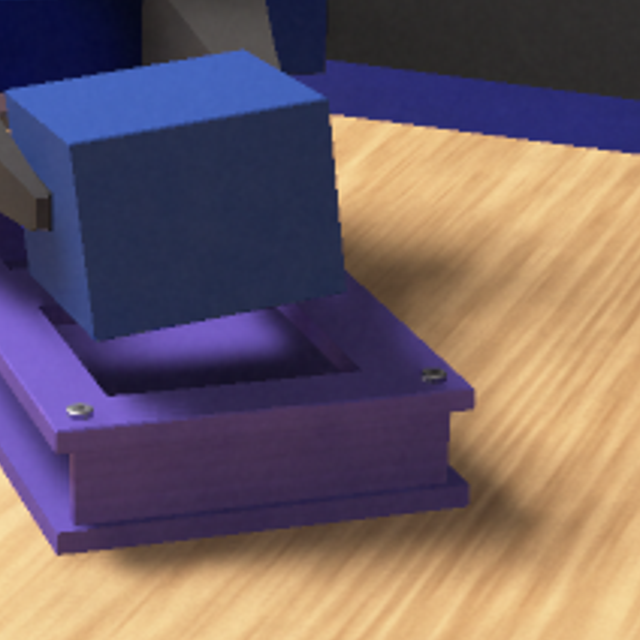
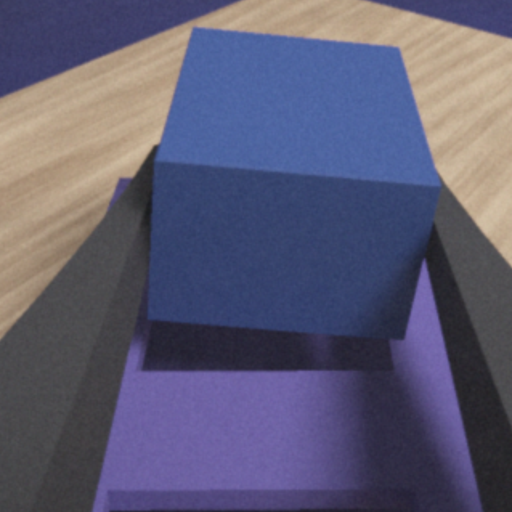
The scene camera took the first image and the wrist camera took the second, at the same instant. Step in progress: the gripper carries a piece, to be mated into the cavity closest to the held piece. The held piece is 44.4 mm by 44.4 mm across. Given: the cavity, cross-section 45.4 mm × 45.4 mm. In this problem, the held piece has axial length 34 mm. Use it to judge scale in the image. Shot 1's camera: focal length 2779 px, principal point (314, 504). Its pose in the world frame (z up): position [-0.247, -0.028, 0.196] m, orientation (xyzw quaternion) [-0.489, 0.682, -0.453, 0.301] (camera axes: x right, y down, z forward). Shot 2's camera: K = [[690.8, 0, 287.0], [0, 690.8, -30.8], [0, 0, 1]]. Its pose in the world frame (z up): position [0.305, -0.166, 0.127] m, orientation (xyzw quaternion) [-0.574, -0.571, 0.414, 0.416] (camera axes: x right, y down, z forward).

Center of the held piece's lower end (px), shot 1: (184, 284)
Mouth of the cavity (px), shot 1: (196, 337)
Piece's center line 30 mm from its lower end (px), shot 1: (164, 116)
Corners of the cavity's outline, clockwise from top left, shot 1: (37, 305), (275, 284), (362, 371), (107, 396)
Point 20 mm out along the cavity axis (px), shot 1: (197, 229)
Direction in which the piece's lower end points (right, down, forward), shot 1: [0.09, 0.92, 0.38]
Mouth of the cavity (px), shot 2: (267, 276)
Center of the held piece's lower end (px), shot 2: (278, 236)
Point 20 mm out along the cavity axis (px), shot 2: (266, 194)
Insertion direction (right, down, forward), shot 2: [0.00, 0.95, 0.31]
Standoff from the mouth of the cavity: 10.1 mm
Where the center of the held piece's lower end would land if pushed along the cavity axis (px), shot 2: (278, 277)
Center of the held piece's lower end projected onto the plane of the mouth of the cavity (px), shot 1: (183, 338)

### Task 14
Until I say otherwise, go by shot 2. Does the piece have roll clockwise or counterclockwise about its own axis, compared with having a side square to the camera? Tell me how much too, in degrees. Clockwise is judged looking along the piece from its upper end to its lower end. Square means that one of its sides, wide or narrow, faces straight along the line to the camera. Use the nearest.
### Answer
Counterclockwise, 5°

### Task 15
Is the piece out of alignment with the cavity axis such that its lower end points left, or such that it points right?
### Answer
Left

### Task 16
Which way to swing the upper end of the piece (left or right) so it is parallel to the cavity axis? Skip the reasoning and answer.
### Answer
Left

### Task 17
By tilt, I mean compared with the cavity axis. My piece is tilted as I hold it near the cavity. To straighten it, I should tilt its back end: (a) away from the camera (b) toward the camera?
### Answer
a

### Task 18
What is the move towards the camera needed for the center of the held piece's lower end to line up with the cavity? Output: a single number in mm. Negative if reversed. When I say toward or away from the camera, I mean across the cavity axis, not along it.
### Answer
-0.3
